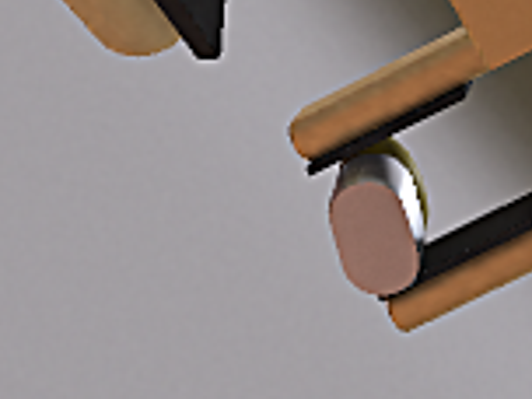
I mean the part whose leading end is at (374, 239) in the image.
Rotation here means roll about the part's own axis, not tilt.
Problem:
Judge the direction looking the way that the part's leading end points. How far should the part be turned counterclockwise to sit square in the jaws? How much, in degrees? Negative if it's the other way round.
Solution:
-16
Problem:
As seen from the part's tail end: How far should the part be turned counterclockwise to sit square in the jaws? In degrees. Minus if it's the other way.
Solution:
-16
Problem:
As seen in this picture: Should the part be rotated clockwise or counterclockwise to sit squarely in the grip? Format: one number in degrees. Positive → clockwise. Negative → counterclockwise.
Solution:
-16
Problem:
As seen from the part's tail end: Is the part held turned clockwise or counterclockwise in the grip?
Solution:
Counterclockwise
